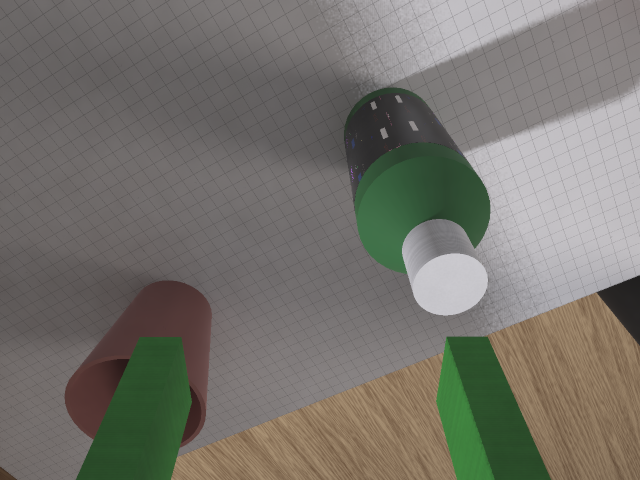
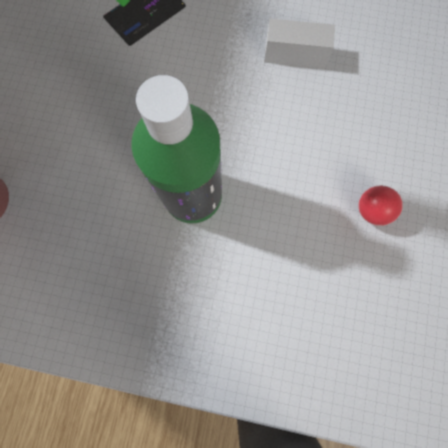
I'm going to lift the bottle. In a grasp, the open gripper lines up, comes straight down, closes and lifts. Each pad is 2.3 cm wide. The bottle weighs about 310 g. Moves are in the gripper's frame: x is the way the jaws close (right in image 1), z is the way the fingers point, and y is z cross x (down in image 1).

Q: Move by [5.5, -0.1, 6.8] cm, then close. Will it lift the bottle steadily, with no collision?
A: Yes.

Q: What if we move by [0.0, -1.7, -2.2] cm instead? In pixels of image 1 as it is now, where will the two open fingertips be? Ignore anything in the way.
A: [156, 383] and [471, 382]
